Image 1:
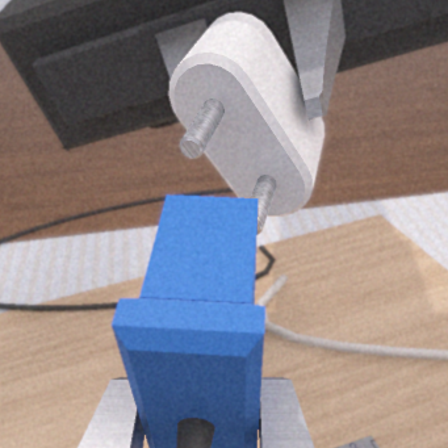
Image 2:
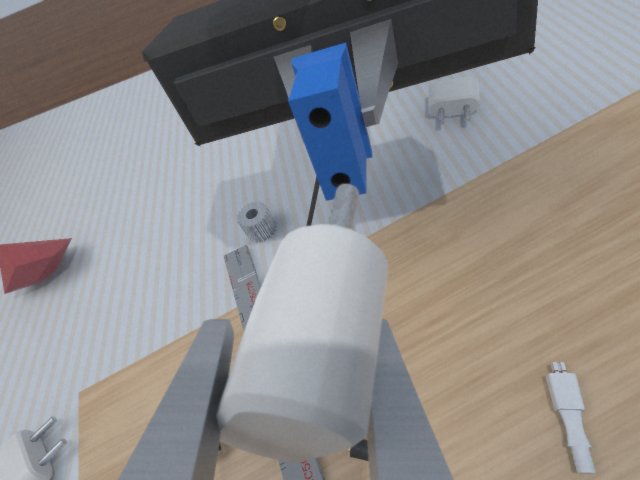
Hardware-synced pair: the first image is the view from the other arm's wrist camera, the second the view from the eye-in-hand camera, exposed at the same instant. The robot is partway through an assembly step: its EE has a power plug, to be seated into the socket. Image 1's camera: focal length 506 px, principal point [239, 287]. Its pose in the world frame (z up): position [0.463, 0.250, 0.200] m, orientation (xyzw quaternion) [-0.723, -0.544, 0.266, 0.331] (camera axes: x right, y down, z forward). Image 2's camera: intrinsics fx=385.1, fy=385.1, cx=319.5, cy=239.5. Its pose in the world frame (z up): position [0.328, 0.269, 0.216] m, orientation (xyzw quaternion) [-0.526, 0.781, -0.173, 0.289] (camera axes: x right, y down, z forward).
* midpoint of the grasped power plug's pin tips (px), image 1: [222, 190]
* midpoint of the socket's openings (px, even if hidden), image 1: [216, 278]
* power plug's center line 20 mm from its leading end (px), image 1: [245, 138]
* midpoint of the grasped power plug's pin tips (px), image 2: [331, 218]
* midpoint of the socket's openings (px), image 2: [330, 151]
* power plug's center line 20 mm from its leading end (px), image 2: [310, 299]
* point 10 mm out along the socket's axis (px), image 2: [328, 175]
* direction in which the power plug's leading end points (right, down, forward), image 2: [0.21, -0.77, 0.60]
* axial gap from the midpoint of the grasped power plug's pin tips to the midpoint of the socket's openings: 23.6 mm
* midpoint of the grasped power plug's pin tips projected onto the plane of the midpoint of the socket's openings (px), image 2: [337, 155]
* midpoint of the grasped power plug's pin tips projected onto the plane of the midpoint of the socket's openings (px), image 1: [208, 285]
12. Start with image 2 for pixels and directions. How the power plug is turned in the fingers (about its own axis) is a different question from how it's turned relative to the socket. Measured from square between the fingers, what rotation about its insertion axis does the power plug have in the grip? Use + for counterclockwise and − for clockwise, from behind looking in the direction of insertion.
-19°
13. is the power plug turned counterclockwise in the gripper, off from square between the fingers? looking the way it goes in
no
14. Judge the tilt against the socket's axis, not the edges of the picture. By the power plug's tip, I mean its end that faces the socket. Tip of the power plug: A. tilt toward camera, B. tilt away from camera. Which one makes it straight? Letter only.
B
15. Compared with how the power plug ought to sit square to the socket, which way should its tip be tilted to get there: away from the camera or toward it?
Away from the camera
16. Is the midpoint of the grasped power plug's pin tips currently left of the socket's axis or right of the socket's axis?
right
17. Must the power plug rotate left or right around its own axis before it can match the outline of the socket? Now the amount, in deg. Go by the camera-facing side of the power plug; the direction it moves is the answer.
37° left
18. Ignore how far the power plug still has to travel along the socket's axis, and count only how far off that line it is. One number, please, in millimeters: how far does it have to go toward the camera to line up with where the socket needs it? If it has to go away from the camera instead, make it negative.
+1.0 mm
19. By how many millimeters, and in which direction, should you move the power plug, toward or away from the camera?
1.0 mm toward the camera
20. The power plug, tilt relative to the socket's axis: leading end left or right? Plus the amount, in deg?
7° right
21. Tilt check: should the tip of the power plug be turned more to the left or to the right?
left
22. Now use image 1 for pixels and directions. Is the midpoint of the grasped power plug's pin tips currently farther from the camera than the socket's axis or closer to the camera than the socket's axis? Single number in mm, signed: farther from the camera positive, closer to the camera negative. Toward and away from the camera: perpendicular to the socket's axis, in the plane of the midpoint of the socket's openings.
1.7
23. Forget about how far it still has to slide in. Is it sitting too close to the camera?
No
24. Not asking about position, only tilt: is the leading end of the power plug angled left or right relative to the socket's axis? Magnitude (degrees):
9° left
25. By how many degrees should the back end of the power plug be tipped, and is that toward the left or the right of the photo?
9°, toward the left.
